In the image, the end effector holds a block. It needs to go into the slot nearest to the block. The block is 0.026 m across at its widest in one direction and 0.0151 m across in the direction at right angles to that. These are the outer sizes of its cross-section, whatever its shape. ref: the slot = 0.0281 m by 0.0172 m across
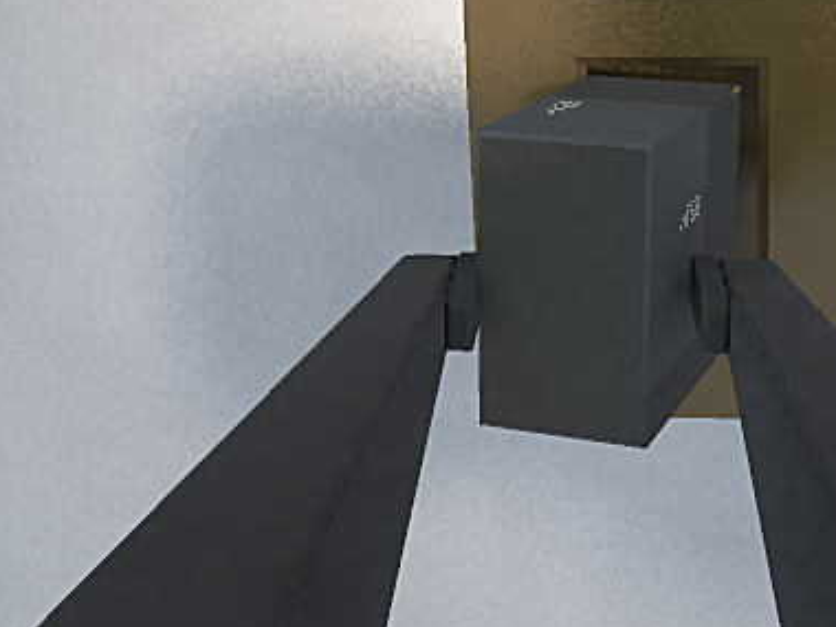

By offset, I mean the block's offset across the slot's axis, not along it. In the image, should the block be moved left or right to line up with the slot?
Right

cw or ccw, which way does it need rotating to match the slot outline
ccw

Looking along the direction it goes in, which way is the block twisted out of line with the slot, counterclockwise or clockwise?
It's twisted 2.2° clockwise out of line.

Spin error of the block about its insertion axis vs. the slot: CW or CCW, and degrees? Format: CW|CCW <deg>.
CW 2.2

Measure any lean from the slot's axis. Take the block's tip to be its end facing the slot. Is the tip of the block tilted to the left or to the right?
The tip is tilted to the right.

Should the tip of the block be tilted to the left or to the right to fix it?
The tip should be tilted to the left.

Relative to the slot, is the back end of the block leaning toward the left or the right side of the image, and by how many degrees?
Toward the left side, 11.6 degrees
